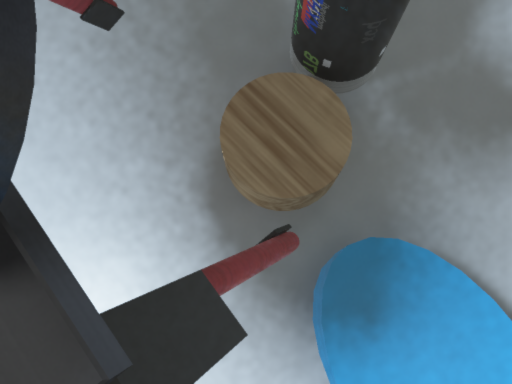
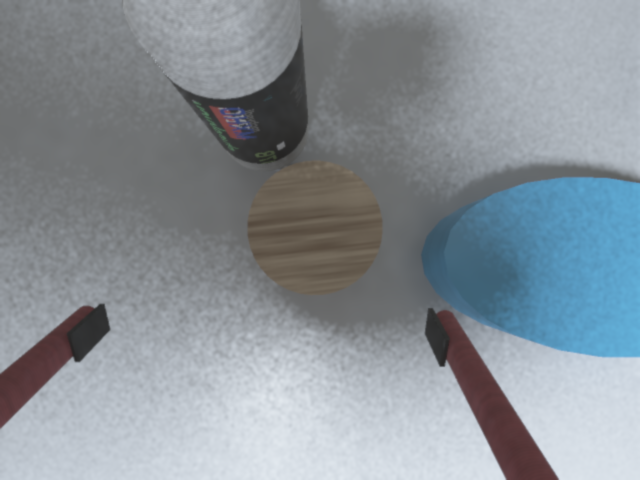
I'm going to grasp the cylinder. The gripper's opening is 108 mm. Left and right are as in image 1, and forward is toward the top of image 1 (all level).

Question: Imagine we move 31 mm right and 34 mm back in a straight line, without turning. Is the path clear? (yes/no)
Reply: yes
